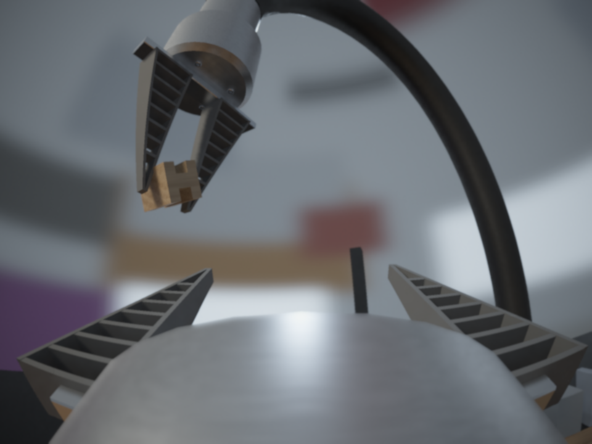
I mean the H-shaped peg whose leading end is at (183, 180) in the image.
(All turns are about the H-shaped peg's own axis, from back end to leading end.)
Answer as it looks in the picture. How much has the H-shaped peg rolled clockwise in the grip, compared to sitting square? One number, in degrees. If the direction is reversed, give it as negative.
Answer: -30.1

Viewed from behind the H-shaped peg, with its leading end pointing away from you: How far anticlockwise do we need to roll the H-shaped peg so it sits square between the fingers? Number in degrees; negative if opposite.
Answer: 30.1

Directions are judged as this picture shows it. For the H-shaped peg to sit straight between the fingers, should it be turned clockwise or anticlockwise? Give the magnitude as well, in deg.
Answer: 30.1 degrees clockwise

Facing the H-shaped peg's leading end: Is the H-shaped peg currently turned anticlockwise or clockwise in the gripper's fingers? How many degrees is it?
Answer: 30.1 degrees anticlockwise
